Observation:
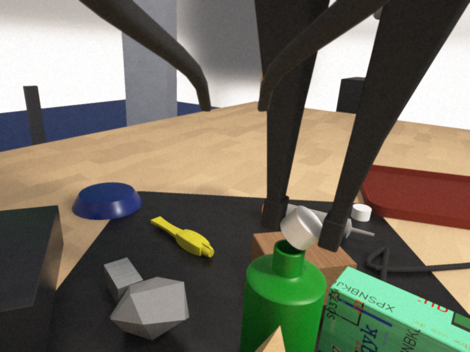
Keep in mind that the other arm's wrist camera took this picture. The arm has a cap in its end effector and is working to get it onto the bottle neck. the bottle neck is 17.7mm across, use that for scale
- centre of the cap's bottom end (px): (293, 234)
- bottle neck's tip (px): (289, 247)
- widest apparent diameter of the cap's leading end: 38 px
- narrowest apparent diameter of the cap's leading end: 18 px
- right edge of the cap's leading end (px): (307, 245)
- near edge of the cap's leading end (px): (291, 244)
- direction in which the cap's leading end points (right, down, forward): [-0.59, 0.63, 0.49]
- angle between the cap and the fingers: 33°
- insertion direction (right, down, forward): [-0.06, 0.93, 0.35]
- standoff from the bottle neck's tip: 6 mm
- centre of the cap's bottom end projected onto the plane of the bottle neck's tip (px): (292, 243)
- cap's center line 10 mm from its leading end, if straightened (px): (295, 218)
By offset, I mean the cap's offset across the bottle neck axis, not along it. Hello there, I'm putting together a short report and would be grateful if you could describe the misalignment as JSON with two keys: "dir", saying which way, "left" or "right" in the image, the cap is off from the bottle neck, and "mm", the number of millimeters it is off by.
{"dir": "right", "mm": 1}
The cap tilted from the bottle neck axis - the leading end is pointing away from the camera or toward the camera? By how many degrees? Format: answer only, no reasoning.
away, 7°
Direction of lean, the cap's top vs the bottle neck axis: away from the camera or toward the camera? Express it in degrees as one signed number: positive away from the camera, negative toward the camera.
-7
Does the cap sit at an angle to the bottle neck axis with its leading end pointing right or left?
left
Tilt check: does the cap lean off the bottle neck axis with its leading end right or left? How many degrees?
left, 36°
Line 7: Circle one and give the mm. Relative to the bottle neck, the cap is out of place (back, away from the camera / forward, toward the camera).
Back, away from the camera, 4 mm
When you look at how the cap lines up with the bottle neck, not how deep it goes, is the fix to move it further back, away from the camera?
No
